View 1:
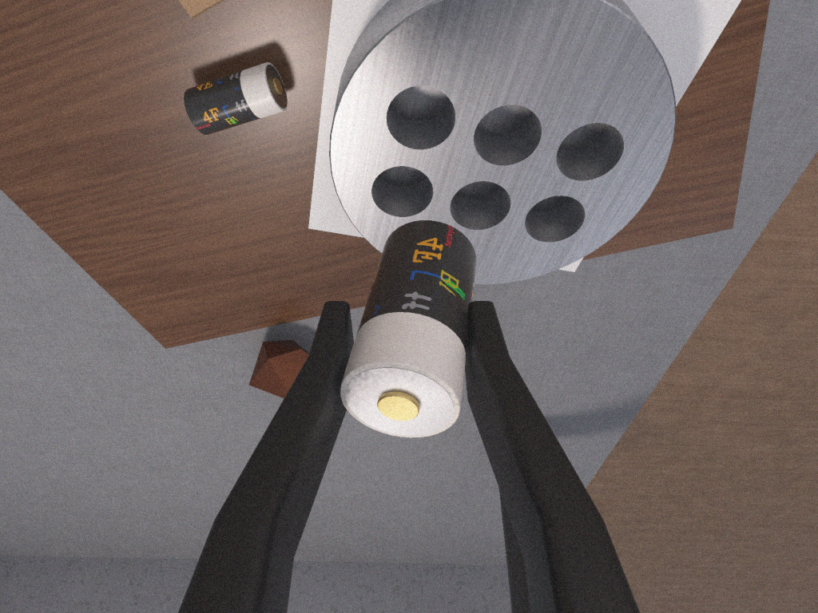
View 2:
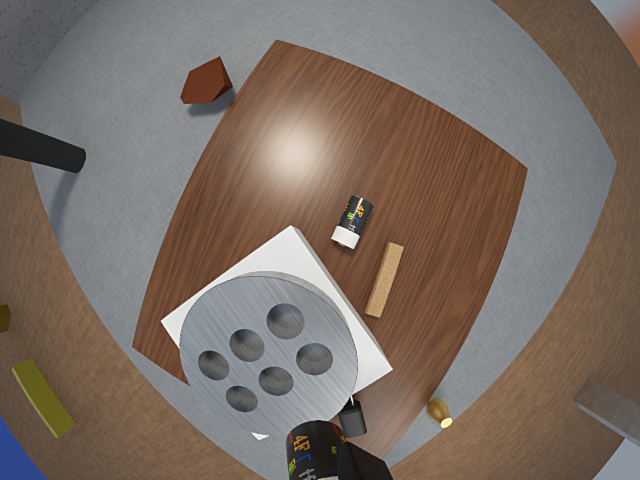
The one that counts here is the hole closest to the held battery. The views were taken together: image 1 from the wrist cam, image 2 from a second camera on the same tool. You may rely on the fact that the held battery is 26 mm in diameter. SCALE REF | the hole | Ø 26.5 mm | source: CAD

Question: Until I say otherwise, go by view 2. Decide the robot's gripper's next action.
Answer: Tilt the held battery's rear end 9 deg to the left and 4 deg further from the camera, pivoting on its tip. Move the held battery 1.9 mm to the left and 3.2 mm nearer to the camera. Then push it straight in.
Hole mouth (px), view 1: (420, 119)
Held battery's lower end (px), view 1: (429, 258)
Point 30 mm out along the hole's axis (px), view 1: (422, 163)
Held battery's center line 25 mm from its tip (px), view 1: (416, 321)
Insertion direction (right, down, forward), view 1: [0.00, -0.74, 0.67]
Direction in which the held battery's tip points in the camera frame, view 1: [0.16, -0.68, 0.71]
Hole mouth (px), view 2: (314, 359)
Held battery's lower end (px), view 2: (315, 441)
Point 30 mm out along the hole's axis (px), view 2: (313, 380)
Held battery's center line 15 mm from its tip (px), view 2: (320, 463)
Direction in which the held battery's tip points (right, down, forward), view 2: [-0.16, 0.07, 0.99]
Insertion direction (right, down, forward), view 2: [0.00, 0.00, 1.00]
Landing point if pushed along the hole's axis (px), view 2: (317, 363)
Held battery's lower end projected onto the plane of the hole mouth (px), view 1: (424, 110)
